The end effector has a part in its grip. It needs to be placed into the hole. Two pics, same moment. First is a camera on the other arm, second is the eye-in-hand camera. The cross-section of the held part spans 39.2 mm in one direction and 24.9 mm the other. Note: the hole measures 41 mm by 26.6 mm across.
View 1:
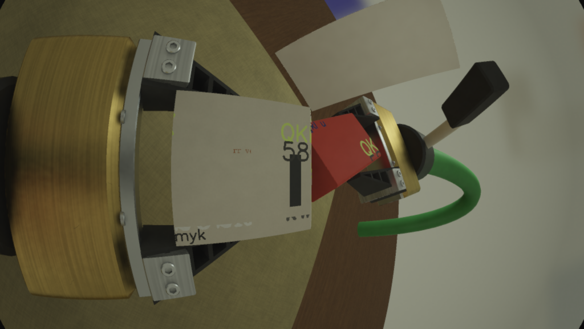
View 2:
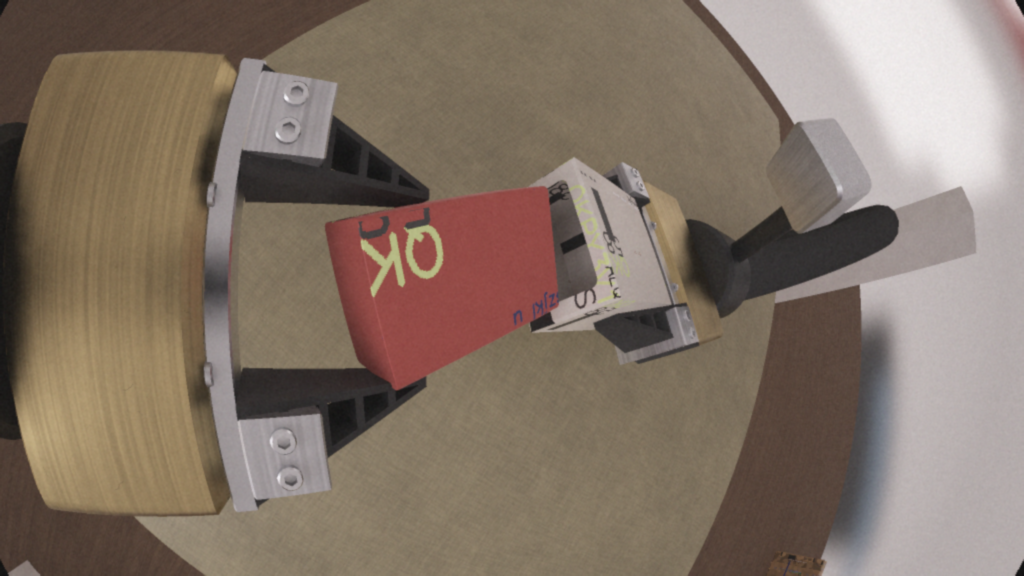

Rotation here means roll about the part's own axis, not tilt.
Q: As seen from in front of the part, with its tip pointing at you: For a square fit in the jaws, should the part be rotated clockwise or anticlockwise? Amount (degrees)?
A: 7 degrees clockwise
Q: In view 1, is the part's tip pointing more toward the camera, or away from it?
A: toward
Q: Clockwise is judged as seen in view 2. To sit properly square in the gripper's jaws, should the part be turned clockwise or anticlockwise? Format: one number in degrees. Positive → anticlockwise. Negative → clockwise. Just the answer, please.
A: +7
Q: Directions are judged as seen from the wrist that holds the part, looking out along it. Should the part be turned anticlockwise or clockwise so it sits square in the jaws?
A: anticlockwise
